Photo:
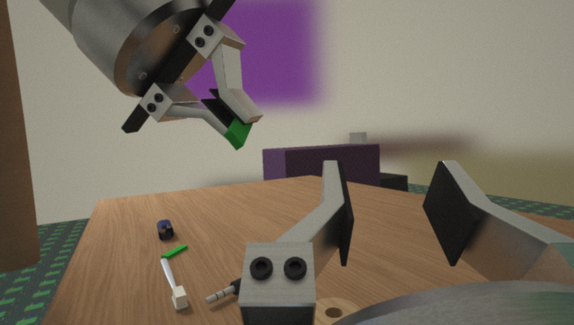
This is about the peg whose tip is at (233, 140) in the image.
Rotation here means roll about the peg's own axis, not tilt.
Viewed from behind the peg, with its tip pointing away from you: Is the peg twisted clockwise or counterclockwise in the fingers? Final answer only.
counterclockwise
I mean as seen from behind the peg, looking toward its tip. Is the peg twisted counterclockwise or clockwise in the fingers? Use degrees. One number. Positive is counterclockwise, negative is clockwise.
13
